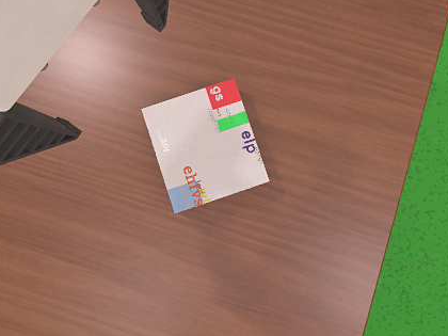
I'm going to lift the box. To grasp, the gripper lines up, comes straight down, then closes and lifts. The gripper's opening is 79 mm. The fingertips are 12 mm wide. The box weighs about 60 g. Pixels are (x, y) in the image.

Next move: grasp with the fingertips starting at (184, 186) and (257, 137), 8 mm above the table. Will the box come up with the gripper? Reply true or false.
false
